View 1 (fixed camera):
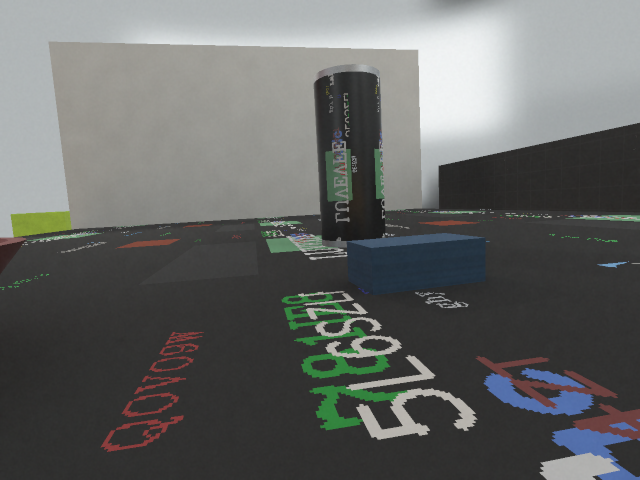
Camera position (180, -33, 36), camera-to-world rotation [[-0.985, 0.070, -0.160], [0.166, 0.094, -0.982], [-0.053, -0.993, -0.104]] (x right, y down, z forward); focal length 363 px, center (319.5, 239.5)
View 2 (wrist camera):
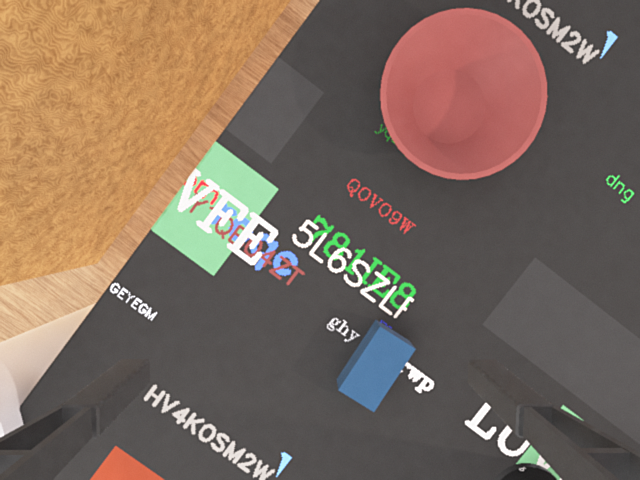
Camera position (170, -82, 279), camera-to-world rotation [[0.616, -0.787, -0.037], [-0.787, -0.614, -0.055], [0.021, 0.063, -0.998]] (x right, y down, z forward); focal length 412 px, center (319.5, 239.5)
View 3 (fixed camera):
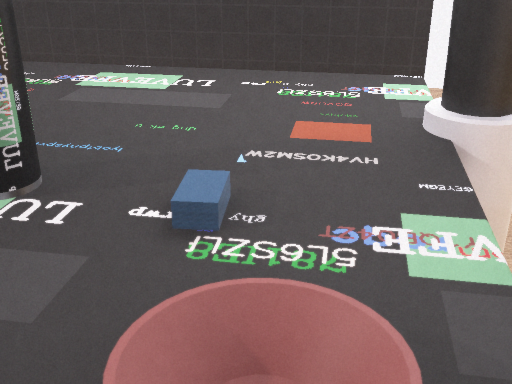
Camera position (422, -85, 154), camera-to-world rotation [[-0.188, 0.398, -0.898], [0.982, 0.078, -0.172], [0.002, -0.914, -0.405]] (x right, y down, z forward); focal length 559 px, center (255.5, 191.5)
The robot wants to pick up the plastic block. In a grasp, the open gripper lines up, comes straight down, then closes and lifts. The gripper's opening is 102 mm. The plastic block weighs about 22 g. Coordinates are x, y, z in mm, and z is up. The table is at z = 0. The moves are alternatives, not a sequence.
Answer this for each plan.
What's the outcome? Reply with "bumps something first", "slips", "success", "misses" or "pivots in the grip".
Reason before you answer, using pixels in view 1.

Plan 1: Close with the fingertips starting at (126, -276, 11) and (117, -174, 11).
Open fingertips: (340, 237) and (414, 257)
Their height above the table: 11 mm
Way in: a finger hits the plastic block at (407, 242).
Answer: bumps something first

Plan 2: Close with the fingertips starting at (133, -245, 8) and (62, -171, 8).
Open fingertips: (341, 246) and (537, 254)
Their height above the table: 8 mm
Way in: clear.
Between the pads: nothing. They close 4 mm to the side of it.
Answer: misses

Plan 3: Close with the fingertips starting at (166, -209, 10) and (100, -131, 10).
Open fingertips: (291, 256) and (526, 275)
Their height above the table: 10 mm
Way in: clear.
The fingers overlap it by 8 mm from their tips.
They meet a corner or a slope.
That's too steep for friction to hold.
Answer: slips

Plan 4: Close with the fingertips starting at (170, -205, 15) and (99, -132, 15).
Open fingertips: (283, 247) and (527, 257)
Their height above the table: 15 mm
Way in: clear.
The fingers overlap it by 3 mm from their tips.
They meet a corner or a slope.
That's too steep for friction to hold.
Answer: slips

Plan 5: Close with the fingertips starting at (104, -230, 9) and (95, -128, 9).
Open fingertips: (396, 245) and (548, 279)
Their height above the table: 9 mm
Way in: clear.
The fingers overlap it by 9 mm from their tips.
Width at the pads: 27 mm
Once gripped, the pads press on it head-on.
Weight: about 22 g
Center of mass: (413, 260), 17 mm horizontally from the middle of where it's gripped
The pads can hold that.
Answer: success

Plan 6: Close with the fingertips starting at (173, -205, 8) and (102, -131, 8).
Open fingertips: (278, 262) and (521, 280)
Their height above the table: 8 mm
Way in: clear.
The fingers overlap it by 10 mm from their tips.
They meet a corner or a slope.
That's too steep for friction to hold.
Answer: slips

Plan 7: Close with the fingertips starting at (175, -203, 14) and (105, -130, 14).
Open fingertips: (272, 250) and (516, 262)
Their height above the table: 14 mm
Way in: clear.
The fingers overlap it by 3 mm from their tips.
They meet a corner or a slope.
That's too steep for friction to hold.
Answer: slips

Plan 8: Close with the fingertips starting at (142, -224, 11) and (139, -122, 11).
Open fingertips: (333, 247) and (422, 290)
Their height above the table: 11 mm
Way in: clear.
The fingers overlap it by 7 mm from their tips.
Width at the pads: 27 mm
Once gripped, the pads press on it head-on.
Weight: about 22 g
Center of mass: (413, 260), 24 mm horizontally from the middle of where it's gripped
The pads can hold that.
Answer: success
